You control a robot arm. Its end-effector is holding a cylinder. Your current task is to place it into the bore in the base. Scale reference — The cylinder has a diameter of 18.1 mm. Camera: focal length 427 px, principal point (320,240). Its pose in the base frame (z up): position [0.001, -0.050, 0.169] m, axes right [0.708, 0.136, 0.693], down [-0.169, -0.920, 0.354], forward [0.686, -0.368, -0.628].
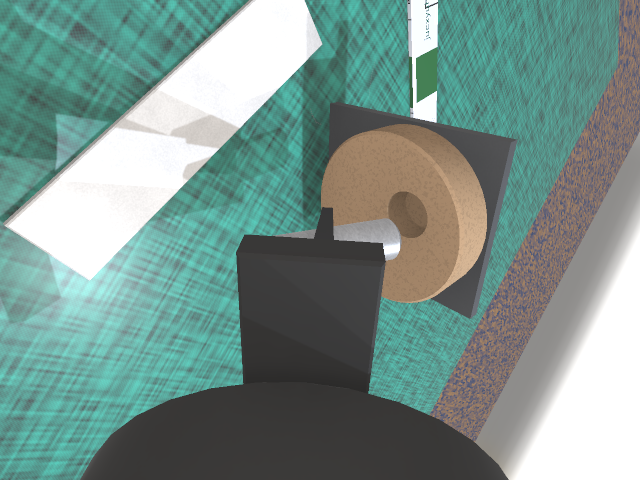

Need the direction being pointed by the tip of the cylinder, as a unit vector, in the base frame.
[0.93, 0.13, 0.34]
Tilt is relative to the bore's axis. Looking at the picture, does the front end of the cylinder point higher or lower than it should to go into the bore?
lower
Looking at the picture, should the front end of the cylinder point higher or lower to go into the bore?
higher
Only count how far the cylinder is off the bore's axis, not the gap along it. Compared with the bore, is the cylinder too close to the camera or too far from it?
Too far
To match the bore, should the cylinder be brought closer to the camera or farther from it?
Closer
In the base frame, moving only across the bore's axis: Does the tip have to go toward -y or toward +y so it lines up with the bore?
+y
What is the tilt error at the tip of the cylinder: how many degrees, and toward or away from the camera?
14° toward the camera
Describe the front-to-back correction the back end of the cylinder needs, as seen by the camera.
Leaning toward the camera
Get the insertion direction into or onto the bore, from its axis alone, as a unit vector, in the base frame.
[0.99, 0.17, 0.00]
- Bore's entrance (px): (406,215)
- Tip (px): (392,238)
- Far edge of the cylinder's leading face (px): (384,242)
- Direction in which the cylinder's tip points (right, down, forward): [0.91, -0.15, 0.38]
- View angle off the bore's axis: 40°
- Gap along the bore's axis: 12.8 mm
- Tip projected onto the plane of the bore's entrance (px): (409,229)
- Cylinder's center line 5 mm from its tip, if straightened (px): (384,242)
